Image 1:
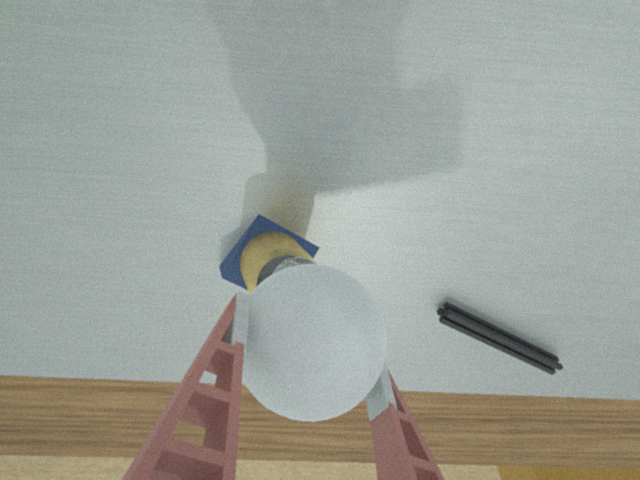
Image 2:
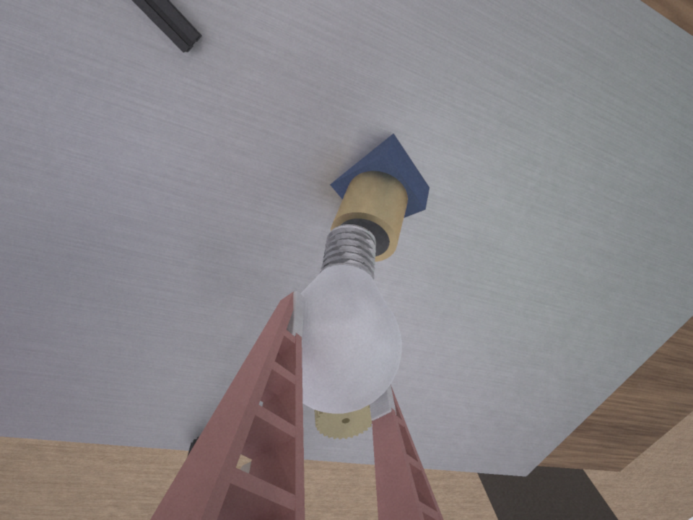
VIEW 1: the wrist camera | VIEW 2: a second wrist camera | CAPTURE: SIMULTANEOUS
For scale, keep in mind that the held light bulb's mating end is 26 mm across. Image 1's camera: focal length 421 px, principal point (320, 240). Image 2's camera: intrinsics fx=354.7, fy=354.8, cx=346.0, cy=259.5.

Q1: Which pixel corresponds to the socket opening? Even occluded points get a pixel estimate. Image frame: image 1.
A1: (285, 282)

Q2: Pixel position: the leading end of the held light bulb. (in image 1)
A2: (297, 281)

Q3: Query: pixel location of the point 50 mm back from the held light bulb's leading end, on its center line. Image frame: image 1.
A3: (308, 329)

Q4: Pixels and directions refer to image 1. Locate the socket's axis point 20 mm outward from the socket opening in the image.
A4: (294, 297)

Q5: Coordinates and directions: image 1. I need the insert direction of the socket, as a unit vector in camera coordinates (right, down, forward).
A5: [-0.29, -0.23, 0.93]

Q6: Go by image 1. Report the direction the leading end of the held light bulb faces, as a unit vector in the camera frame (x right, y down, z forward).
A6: [-0.13, -0.25, 0.96]

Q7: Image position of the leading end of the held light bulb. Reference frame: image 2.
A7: (351, 240)

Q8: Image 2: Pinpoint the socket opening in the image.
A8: (363, 238)

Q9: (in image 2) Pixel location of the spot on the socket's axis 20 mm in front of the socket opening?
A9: (353, 267)

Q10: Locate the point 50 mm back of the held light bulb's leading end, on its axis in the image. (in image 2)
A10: (339, 328)

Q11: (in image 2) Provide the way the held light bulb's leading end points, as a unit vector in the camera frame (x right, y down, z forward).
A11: [0.11, -0.77, 0.62]

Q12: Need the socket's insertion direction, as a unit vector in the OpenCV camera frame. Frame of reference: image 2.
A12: [0.26, -0.73, 0.63]

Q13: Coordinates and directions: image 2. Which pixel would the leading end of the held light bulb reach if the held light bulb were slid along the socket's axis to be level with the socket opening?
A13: (353, 236)

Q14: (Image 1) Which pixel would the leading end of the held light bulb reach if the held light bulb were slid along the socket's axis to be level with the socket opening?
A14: (295, 279)

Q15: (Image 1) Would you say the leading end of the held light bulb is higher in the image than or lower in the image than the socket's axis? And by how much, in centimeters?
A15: higher, 0.12 cm

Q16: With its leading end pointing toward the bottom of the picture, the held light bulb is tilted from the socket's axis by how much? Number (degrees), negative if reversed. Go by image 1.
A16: -1

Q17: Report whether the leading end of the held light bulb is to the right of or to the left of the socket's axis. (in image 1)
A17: right

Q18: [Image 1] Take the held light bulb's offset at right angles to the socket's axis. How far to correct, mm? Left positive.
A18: 5.1 mm

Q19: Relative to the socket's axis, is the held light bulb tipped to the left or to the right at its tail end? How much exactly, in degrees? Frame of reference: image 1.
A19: left, 9°

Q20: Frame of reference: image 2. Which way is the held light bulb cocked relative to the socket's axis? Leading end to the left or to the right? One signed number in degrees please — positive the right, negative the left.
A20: -9
